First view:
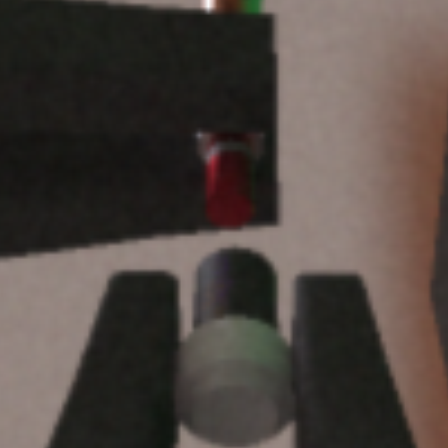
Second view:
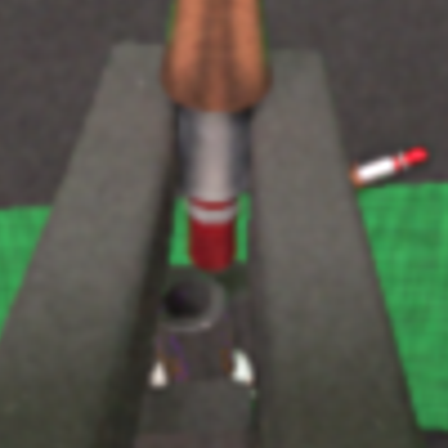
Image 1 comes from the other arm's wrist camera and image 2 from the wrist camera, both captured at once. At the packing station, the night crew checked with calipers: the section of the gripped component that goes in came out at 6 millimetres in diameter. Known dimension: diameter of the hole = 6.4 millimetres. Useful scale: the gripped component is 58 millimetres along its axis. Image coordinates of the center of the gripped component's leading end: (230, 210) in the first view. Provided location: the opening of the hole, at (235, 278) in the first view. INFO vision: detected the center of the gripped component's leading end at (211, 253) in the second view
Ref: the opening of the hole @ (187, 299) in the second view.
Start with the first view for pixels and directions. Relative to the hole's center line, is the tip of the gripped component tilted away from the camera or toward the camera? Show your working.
Tip at (230, 210)
30 mm back along its center line: (231, 68)
If it were straight, that would be at (231, 91)
The difference has a component of 24.5 px toward the camera
At about 6.44 px/mm, that's 24.5 / 6.44 = 3.8 mm
Its back end leans asin(3.8 / 30) = 7° that way, so its tip points away from the camera
=> away

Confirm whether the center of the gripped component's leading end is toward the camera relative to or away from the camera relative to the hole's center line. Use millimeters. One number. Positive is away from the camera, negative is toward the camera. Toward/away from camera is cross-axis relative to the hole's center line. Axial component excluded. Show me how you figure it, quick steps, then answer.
The first view: tip at (230, 210), hole at (235, 278)
The second view: tip at (211, 253), hole at (187, 299)
Let g be the gap along the axis, d the offset away from the first view's camera, and s the offset to the right in the first view
s ≈ -0.8 mm
In the first view it looks 8.2 mm out along the axis: 0.6 g - 0.8 d = 8.2
In the second view it looks 4.8 mm out along the axis: 0.68 g + 0.11 d + 0.73 s = 4.8
Solving: g = 8.5 mm, d = -3.8 mm
=> -3.8

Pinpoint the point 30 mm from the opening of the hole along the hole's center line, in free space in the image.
(236, 147)

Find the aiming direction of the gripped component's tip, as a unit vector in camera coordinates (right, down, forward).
[0.01, 0.72, -0.70]

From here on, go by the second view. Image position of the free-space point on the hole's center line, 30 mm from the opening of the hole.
(153, 112)

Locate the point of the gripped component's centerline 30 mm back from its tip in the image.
(217, 49)

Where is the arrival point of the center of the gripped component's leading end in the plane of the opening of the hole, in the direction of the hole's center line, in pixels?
(219, 301)

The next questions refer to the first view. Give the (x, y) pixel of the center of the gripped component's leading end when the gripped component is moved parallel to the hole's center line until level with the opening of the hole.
(229, 251)
